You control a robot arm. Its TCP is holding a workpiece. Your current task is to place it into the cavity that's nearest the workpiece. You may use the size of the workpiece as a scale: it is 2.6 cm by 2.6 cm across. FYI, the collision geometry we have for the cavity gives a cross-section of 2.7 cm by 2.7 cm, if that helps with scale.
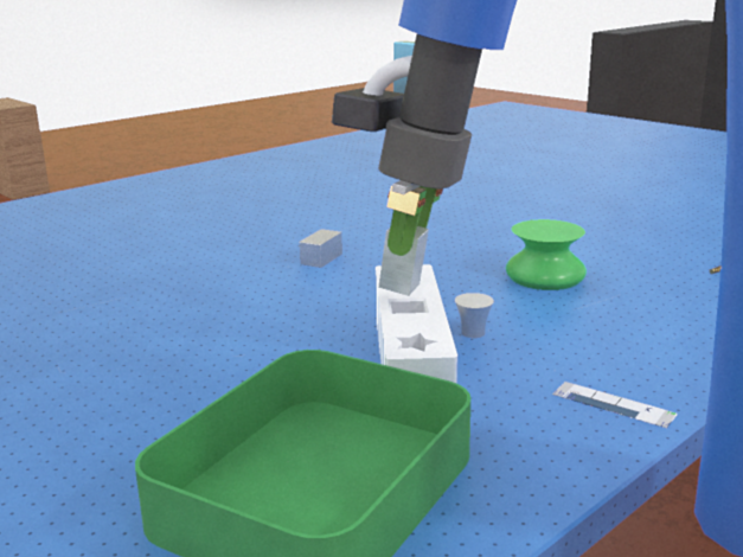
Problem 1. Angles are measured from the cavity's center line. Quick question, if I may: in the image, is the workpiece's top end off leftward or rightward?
It is off 8.2° rightward.
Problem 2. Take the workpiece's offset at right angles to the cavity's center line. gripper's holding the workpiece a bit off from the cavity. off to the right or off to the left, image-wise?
to the left
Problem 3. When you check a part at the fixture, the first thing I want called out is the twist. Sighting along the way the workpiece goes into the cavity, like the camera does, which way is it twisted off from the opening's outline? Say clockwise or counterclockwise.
clockwise
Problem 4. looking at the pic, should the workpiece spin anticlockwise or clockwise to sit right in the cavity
anticlockwise
